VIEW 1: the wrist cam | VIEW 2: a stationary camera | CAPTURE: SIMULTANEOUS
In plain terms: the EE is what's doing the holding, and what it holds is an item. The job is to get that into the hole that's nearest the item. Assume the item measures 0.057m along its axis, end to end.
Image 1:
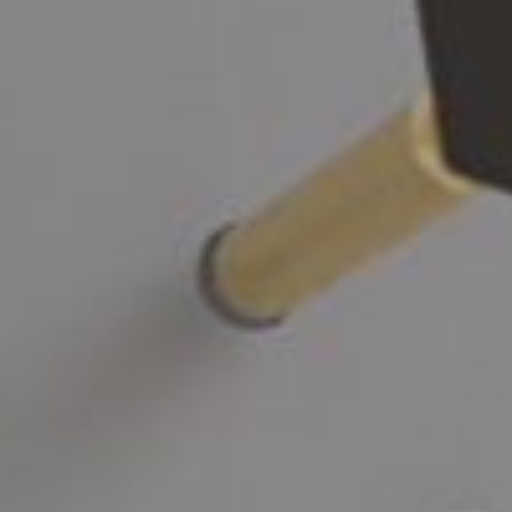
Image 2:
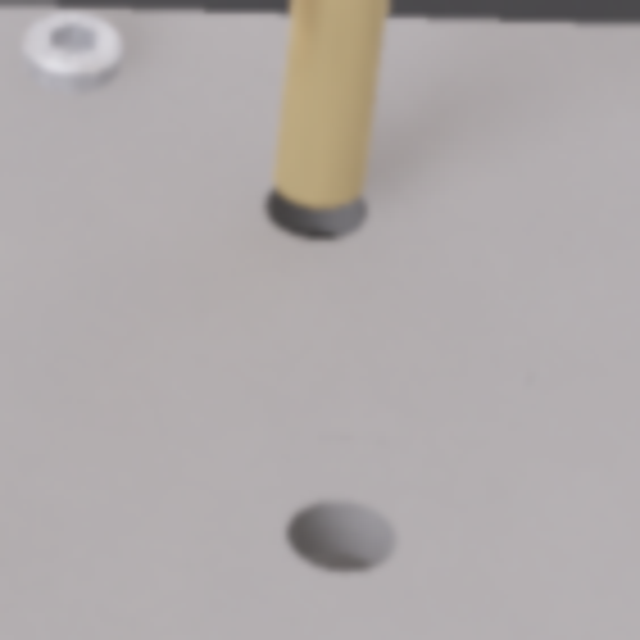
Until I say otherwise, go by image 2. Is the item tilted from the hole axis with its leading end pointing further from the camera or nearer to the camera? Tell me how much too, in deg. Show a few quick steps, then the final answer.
If it were straight, the item would be seen about 53° from end-on
It's seen about 55° from end-on
Its tail end leans 55 - 53 = 2° further from the camera, so its leading end points nearer to the camera
Answer: nearer, 2°
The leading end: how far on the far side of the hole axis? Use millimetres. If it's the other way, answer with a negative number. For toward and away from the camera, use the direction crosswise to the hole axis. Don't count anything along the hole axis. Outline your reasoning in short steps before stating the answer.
Image 2: leading end at x=318, y=187, hole at x=316, y=208
Image 1: leading end at x=258, y=271, hole at x=249, y=275
Let g be the gap along the axis, d the offset away from image 2's camera, and s the offset to the right in image 2
s ≈ 0.0 mm
In image 2 it looks 1.1 mm out along the axis: 0.8 g + 0.6 d = 1.1
In image 1 it looks 0.5 mm out along the axis: 0.43 g - 0.73 d - 0.54 s = 0.5
Solving: g = 1.3 mm, d = 0.1 mm
Answer: 0.1
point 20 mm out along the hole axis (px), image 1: x=412, y=156
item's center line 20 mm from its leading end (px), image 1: x=418, y=165
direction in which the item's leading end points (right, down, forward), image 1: [-0.46, 0.35, 0.82]
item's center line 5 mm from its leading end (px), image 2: x=327, y=107
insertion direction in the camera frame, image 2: [-0.03, 0.69, 0.73]
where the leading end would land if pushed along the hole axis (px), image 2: x=316, y=207
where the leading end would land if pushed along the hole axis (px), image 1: x=249, y=278
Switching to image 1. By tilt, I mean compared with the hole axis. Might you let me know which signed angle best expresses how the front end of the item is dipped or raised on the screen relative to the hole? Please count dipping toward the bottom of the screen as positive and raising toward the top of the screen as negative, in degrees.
-2°
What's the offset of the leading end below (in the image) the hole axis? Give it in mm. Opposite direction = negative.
0.1
